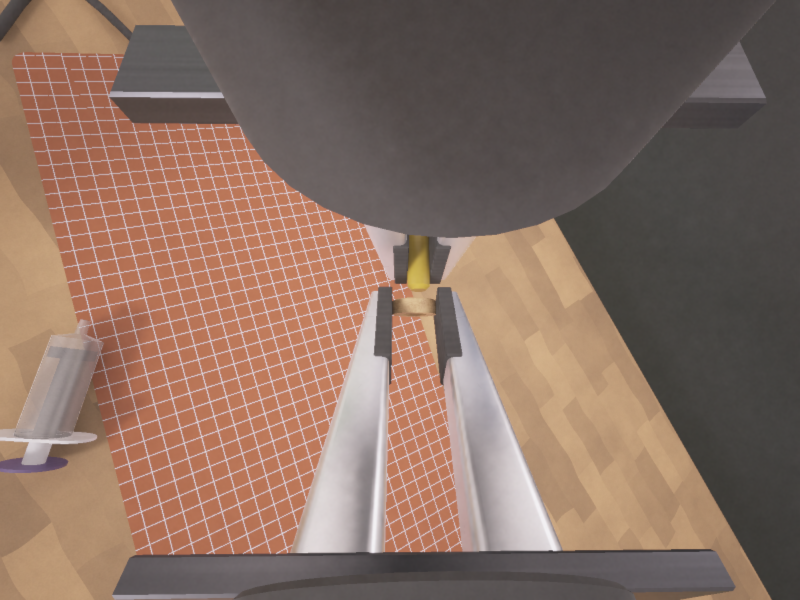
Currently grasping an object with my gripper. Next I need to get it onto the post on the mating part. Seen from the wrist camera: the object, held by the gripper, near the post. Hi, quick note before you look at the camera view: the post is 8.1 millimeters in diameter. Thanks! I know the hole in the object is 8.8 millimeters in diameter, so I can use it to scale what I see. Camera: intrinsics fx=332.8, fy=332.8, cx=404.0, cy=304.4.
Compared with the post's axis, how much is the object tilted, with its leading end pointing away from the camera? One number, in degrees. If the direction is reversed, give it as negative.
-5
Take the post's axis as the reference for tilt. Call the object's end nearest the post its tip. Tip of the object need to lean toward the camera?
No
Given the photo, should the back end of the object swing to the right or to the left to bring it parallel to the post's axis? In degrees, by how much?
0 degrees
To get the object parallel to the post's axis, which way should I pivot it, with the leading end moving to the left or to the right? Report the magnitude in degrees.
0 degrees
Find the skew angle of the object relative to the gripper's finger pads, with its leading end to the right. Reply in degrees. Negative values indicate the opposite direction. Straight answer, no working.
0
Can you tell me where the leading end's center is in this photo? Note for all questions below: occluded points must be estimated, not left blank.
[414, 300]
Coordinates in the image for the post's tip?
[418, 290]
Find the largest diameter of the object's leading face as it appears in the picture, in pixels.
43
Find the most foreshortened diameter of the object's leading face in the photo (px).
6
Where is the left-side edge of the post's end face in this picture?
[411, 290]
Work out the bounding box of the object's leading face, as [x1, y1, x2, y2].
[392, 297, 435, 303]
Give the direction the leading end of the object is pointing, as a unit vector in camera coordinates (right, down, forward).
[0.00, -0.99, 0.13]
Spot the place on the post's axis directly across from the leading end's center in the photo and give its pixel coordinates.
[418, 301]
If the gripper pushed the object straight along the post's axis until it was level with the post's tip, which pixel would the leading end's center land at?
[413, 289]
